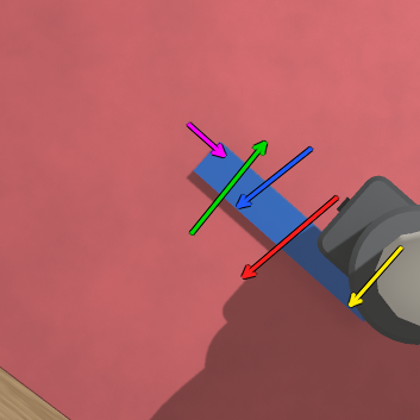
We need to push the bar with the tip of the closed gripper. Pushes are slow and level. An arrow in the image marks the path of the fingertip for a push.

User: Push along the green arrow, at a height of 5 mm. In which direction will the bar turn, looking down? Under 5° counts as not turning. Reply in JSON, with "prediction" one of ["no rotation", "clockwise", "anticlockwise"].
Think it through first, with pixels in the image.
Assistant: The push goes from (191, 233) to (264, 143).
In the image, it goes mostly up.
The center of mass is at (292, 231).
The push's line passes left of the center of mass.
Pushing up, left of the center of mass, turns it clockwise.
Answer: {"prediction": "clockwise"}
